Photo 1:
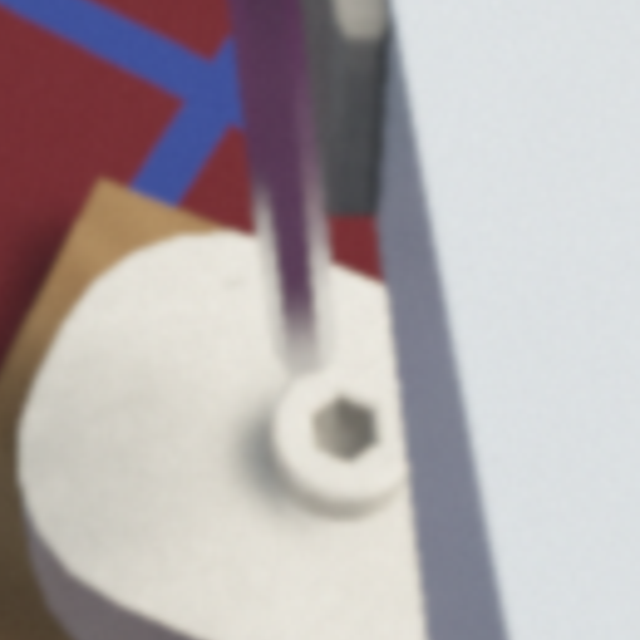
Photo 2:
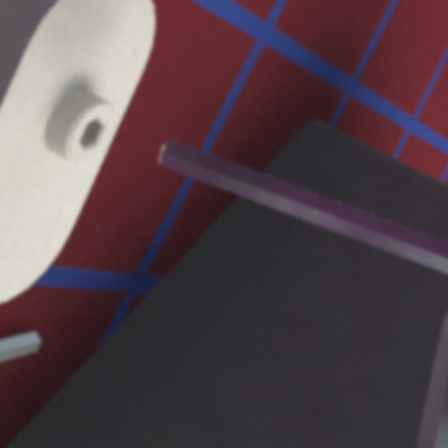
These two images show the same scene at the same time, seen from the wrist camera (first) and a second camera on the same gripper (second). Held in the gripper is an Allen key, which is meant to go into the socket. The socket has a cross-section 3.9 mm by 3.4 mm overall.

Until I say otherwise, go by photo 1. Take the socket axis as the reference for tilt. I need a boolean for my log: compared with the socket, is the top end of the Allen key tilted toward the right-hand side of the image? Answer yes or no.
no
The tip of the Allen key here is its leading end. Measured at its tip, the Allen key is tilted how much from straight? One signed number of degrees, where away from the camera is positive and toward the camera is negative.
-5.1°
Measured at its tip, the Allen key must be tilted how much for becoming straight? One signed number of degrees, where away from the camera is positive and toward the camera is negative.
+5.1°
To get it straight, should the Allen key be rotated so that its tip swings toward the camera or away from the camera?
Away from the camera
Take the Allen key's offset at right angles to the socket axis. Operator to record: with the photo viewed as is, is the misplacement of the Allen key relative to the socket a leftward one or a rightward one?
Leftward
